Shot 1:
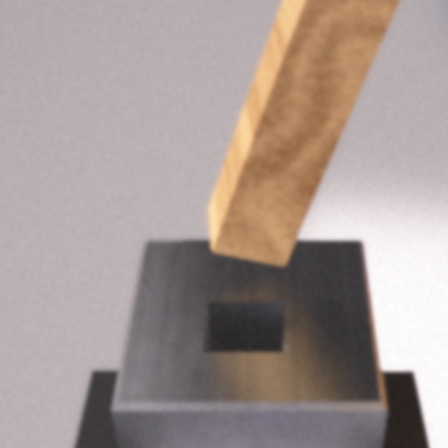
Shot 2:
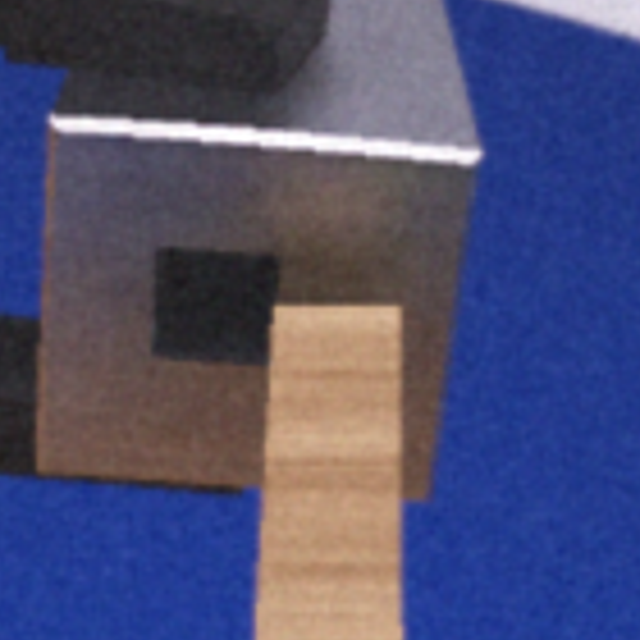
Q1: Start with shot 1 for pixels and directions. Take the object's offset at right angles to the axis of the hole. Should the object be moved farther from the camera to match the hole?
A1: No
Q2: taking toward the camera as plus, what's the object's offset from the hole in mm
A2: -9.6 mm
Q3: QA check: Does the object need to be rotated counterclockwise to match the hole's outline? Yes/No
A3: No
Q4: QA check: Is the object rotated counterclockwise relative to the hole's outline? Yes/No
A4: Yes
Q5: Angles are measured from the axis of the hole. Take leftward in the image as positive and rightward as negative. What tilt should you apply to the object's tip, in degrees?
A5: -18°
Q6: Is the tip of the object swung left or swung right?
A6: It's swung left.
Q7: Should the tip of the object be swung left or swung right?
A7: It should be swung right.
